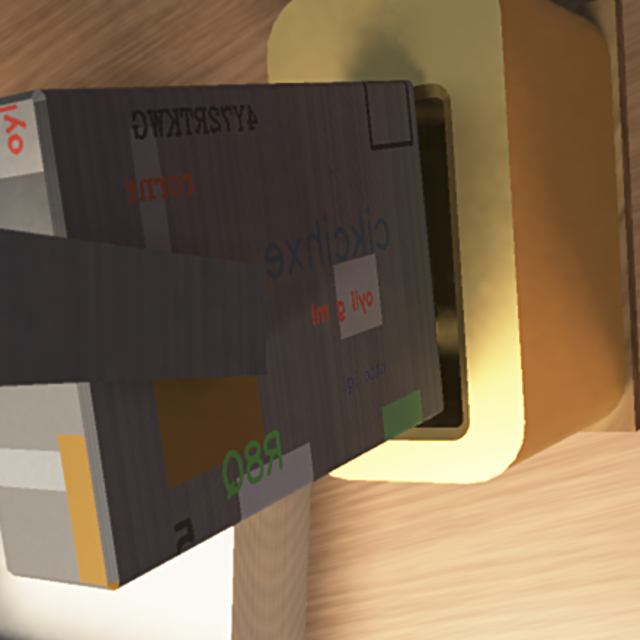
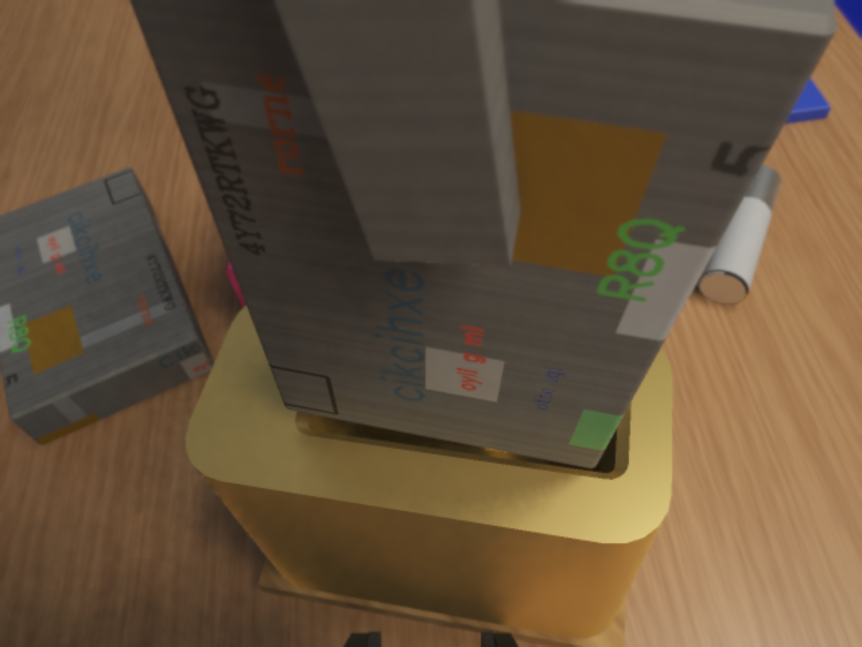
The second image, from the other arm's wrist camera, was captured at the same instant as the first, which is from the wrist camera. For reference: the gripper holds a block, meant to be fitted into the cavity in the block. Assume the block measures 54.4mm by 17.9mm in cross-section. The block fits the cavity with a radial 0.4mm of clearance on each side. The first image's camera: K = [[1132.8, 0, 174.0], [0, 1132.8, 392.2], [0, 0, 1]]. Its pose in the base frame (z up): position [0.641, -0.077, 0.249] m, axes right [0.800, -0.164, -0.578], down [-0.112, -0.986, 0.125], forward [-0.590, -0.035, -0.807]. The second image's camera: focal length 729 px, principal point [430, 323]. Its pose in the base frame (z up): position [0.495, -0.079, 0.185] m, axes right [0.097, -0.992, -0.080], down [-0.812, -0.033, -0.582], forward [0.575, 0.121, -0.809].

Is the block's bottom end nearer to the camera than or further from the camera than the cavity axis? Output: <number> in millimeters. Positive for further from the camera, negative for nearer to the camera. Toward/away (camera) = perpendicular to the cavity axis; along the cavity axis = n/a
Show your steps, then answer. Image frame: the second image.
The second image: tip at [445, 394], cavity at [462, 400]
The first image: tip at [382, 253], cavity at [396, 268]
Let g be the gap along the axis, d the offset away from the second image's camera, and s the offset to the right in the second image
s ≈ -2.9 mm
In the second image it looks 1.2 mm out along the axis: 0.5 g + 0.87 d + 0.02 s = 1.2
In the first image it looks 2.2 mm out along the axis: 0.41 g - 0.88 d - 0.24 s = 2.2
Solving: g = 3.0 mm, d = -0.3 mm
=> -0.3

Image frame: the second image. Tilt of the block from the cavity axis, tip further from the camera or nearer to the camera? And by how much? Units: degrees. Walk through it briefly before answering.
If it were straight, the block would be seen about 30° from end-on
It's seen about 26° from end-on
Its tail end leans 30 - 26 = 4° nearer to the camera, so its tip points further from the camera
=> 4° further

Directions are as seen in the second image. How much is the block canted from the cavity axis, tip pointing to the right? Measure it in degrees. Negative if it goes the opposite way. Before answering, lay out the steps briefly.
Tip at [445, 394]
30 mm back along its center line: [451, 300]
If it were straight, that would be at [432, 289]
The difference has a component of 16.9 px to the right
At about 6.99 px/mm, that's 16.9 / 6.99 = 2.4 mm
Its tail end leans asin(2.4 / 30) = 5° that way, so its tip points to the left
=> -5

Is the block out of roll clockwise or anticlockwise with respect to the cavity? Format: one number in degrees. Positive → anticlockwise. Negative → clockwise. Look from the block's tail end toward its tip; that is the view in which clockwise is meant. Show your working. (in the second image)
Across its tip, its midline runs from [303, 367] to [594, 422]
Matched to the cavity, that would run from [303, 368] to [594, 420]
So it's rolled about 1° clockwise
=> -1

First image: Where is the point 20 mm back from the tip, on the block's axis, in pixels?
[321, 270]

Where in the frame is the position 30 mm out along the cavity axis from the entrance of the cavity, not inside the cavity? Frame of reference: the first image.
[311, 276]

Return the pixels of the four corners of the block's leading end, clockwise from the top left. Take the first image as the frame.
[323, 101], [410, 85], [441, 406], [356, 405]

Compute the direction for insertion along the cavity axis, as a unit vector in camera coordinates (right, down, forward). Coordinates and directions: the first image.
[0.58, -0.12, 0.81]

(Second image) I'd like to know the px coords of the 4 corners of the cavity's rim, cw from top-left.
[331, 340], [621, 375], [616, 469], [303, 424]

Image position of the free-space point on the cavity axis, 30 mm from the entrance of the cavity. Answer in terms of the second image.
[453, 298]

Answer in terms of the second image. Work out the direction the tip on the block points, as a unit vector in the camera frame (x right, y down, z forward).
[-0.01, 0.53, 0.85]

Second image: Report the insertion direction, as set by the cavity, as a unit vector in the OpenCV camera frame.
[0.08, 0.58, 0.81]

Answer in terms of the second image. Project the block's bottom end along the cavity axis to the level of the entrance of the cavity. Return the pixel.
[447, 403]

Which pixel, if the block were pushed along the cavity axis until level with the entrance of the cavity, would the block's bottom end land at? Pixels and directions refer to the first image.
[390, 253]
